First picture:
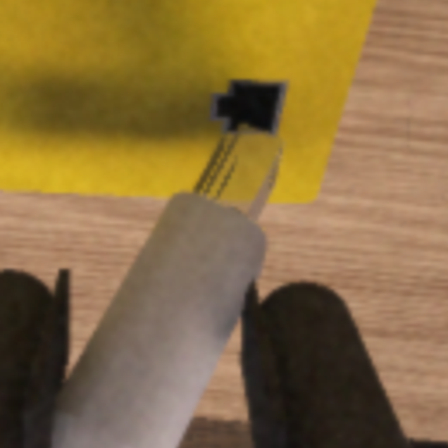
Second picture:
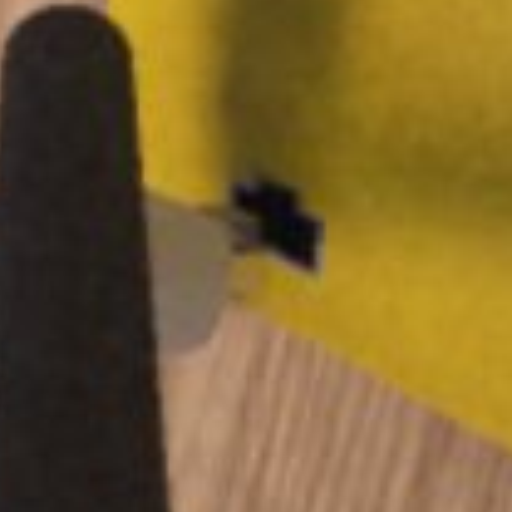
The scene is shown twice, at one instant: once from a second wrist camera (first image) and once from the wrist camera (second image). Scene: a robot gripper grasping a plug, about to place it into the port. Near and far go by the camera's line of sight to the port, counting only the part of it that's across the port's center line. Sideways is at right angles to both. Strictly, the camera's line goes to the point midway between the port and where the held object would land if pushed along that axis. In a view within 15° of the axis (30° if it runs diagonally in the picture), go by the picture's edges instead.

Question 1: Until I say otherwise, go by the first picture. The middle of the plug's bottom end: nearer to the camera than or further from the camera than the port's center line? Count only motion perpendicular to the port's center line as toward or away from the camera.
further
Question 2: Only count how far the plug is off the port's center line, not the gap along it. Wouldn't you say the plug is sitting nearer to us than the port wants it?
No
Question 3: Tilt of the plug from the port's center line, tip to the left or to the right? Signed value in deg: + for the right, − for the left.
+25
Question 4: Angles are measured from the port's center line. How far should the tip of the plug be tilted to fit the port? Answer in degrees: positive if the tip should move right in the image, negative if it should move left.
-25°
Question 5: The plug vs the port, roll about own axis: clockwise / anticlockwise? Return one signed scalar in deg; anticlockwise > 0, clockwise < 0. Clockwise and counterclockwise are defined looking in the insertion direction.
+1
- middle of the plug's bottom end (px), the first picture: (259, 152)
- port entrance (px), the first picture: (253, 108)
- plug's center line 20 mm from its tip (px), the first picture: (203, 260)
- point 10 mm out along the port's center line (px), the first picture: (257, 162)
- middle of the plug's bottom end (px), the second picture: (231, 257)
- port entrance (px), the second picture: (273, 226)
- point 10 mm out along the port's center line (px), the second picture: (227, 267)
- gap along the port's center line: 7 mm
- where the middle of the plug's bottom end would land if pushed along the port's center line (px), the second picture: (265, 227)
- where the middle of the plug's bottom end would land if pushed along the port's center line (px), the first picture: (257, 112)
